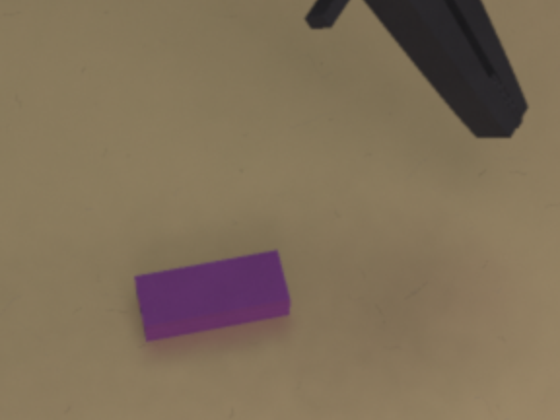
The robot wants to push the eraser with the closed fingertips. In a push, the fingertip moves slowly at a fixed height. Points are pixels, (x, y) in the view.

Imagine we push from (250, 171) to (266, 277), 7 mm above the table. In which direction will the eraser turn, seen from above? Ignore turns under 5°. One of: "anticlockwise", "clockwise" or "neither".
clockwise
